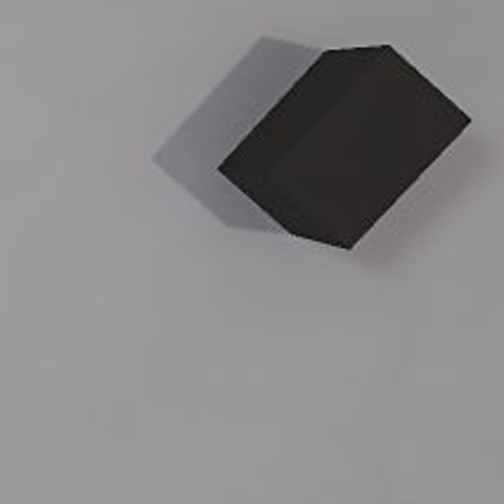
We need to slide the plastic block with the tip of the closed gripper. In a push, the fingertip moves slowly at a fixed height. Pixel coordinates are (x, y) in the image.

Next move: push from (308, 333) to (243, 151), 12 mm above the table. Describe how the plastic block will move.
It slides, and turns clockwise by about 20° (seen from above).
